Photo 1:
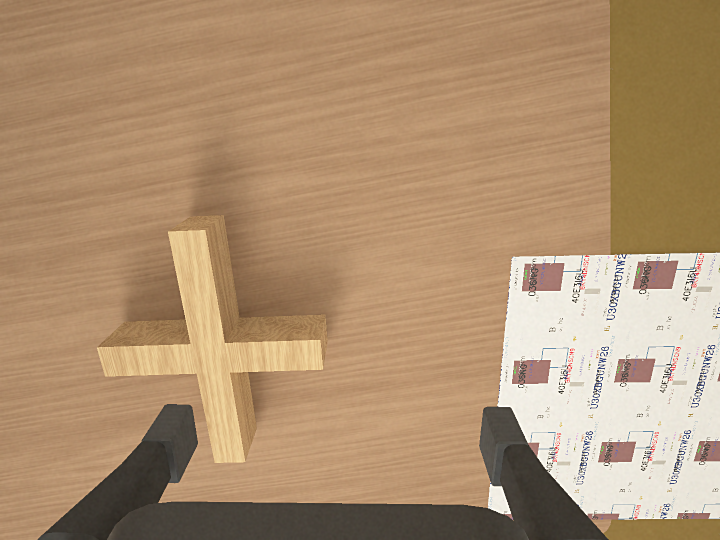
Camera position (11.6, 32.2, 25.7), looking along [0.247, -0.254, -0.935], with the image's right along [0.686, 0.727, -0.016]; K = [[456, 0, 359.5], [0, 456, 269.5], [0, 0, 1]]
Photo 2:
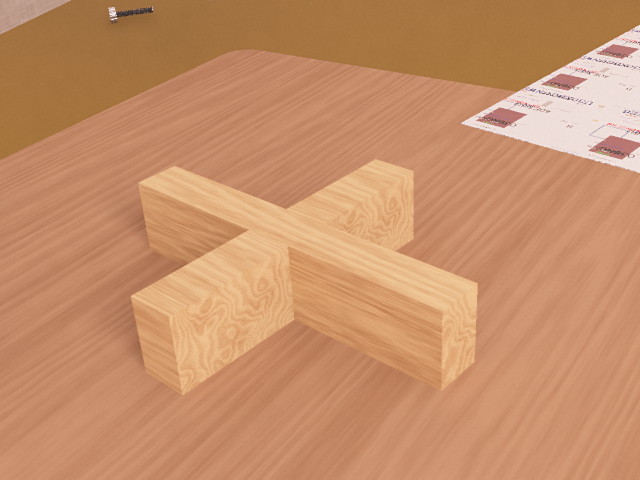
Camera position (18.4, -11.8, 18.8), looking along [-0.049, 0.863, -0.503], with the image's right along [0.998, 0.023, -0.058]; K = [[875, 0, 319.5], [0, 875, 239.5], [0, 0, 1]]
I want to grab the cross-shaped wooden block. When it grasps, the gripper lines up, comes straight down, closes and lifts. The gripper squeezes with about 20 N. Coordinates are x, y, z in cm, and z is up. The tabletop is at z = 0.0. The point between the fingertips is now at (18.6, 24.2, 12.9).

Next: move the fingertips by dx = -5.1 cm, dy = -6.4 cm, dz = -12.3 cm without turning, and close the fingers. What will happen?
It's held firmly, and lifts cleanly.
